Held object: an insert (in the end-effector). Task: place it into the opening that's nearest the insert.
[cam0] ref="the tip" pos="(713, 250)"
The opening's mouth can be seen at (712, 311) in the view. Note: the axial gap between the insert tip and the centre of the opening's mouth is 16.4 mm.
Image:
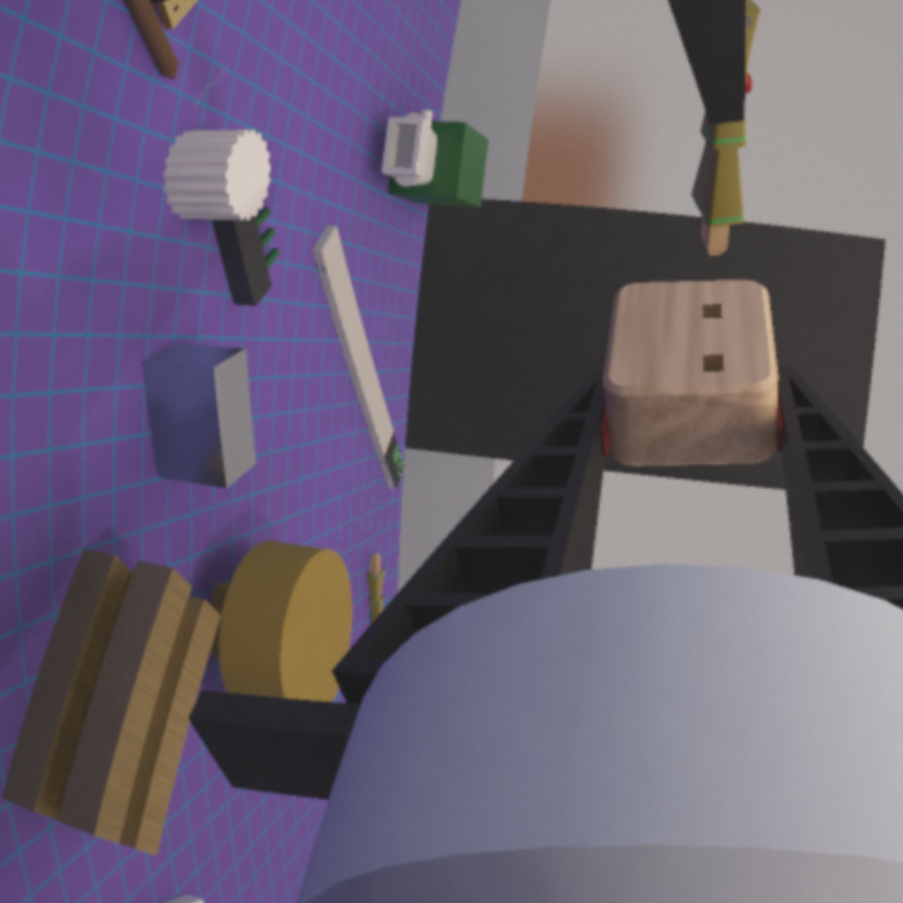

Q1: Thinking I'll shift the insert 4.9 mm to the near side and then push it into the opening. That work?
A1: Not yet. That move goes the wrong way. Tilt the insert's tail end 5° left and 8° to the far side, pivoting on its tip. Turn it 17° clockwise, as seen from its tail end. Shift the insert 4.9 mm to the far side. Then push it straight in.

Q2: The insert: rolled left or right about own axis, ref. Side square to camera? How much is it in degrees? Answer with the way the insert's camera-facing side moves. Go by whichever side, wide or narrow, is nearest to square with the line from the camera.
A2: Hard to tell from this view: somewhere between 2° right and 35° right. A closer look or another angle would help.

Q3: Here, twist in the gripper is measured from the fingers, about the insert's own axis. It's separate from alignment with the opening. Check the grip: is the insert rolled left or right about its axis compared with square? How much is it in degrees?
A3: Unclear from this view: probably between 2° left and 31° right. A closer look or another angle would help.

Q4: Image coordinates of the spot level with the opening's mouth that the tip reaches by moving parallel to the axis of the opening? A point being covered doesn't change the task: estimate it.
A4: (714, 325)
